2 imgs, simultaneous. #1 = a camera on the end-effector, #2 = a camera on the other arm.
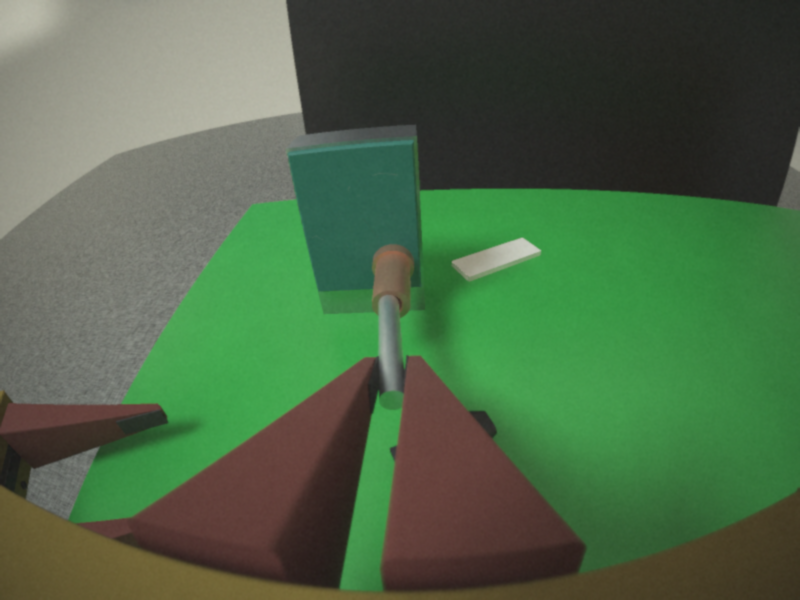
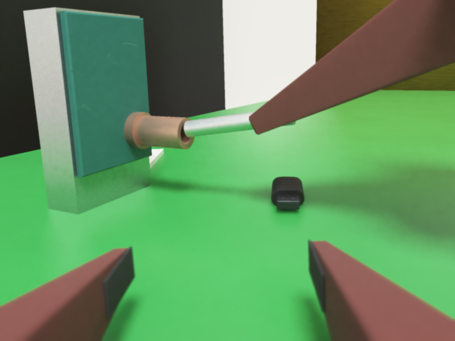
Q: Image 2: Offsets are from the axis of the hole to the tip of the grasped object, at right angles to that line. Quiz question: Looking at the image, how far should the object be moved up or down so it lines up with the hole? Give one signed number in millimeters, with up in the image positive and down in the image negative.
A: -2.6 mm
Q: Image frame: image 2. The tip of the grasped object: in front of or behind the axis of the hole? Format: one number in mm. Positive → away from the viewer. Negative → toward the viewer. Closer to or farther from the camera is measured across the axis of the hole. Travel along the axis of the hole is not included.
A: -1.4
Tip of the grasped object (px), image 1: (388, 303)
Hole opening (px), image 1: (391, 305)
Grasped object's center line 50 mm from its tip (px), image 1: (391, 376)
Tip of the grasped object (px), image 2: (188, 129)
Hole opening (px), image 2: (186, 133)
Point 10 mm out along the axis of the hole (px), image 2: (201, 134)
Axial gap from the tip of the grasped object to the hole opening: 1.9 mm
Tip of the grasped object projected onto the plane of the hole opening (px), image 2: (185, 128)
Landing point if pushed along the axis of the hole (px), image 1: (388, 300)
